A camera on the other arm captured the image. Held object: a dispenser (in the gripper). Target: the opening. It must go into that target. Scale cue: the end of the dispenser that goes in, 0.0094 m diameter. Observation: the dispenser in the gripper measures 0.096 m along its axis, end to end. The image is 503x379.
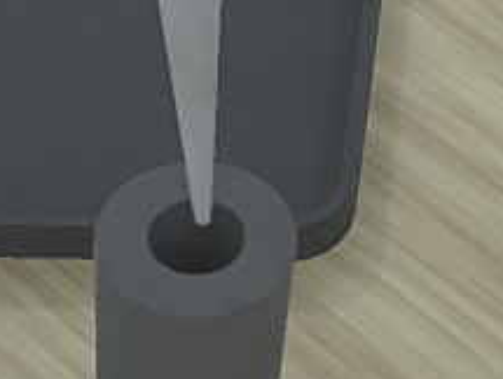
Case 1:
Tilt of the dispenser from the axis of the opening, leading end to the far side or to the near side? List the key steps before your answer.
Leading end at [202, 219]
30 mm back along its center line: [192, 35]
If it were straight, that would be at [212, 56]
The difference has a component of 22.4 px to the far side
At about 6.26 px/mm, that's 22.4 / 6.26 = 3.6 mm
Its tail end leans asin(3.6 / 30) = 7° that way, so its leading end points to the near side
Final answer: near side
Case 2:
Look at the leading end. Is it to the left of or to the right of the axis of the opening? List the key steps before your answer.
Leading end at [202, 219], opening at [197, 236]
Gap along the axis ≈ 6.3 mm
Pushed straight in, it lands at [201, 249]
Its miss has a component of 4.8 px right
Scale that way ≈ 7.98 px/mm
Offset = 4.8 / 7.98 = 0.6 mm
Final answer: right
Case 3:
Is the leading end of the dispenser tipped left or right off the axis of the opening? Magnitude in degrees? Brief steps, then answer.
Leading end at [202, 219]
30 mm back along its center line: [192, 35]
If it were straight, that would be at [212, 56]
The difference has a component of 21.3 px left
At about 9.05 px/mm, that's 21.3 / 9.05 = 2.4 mm
Its tail end leans asin(2.4 / 30) = 5° that way, so its leading end points right
Final answer: 5 degrees right
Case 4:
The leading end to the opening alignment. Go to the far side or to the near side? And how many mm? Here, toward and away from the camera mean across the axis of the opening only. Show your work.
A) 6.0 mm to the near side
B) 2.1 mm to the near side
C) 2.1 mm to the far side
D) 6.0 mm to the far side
Leading end at [202, 219], opening at [197, 236]
Gap along the axis ≈ 6.3 mm
Pushed straight in, it lands at [201, 249]
Its miss has a component of 12.7 px to the near side
Scale that way ≈ 6.16 px/mm
Offset = 12.7 / 6.16 = 2.1 mm
Final answer: C
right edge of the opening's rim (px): [246, 237]
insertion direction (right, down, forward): [-0.23, 0.69, 0.69]
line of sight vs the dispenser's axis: 45 degrees
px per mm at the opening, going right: 8.0
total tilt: 8 degrees
